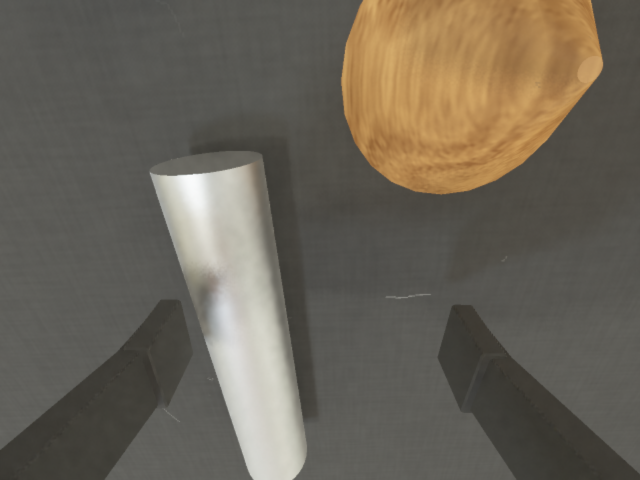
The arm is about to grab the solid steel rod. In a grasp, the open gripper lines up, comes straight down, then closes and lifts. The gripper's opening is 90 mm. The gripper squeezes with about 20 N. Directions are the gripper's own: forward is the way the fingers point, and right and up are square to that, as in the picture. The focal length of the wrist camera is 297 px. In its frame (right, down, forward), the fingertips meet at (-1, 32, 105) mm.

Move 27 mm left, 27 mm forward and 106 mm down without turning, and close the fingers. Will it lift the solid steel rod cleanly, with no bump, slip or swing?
No

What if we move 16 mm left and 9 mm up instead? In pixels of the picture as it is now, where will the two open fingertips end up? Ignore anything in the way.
(134, 306) and (401, 310)

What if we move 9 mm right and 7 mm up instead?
(210, 313) and (473, 318)
